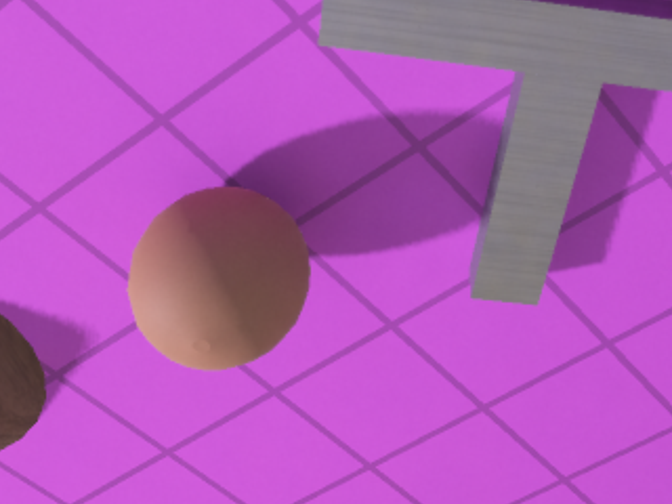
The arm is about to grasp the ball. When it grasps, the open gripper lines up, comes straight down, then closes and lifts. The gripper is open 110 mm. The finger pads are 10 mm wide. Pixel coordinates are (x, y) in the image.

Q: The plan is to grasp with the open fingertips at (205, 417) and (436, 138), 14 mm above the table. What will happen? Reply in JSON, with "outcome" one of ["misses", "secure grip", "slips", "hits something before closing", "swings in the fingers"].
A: {"outcome": "slips"}
